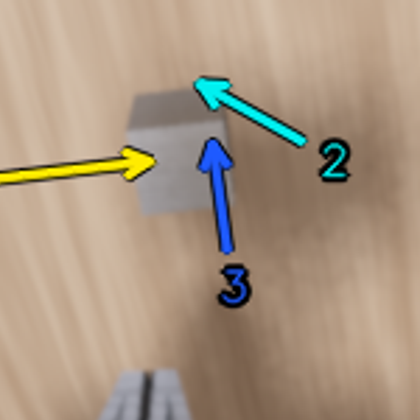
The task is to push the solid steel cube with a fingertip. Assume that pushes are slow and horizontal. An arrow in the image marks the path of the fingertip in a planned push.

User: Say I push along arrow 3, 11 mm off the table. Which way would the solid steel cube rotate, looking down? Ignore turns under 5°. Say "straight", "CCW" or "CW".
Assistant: CCW
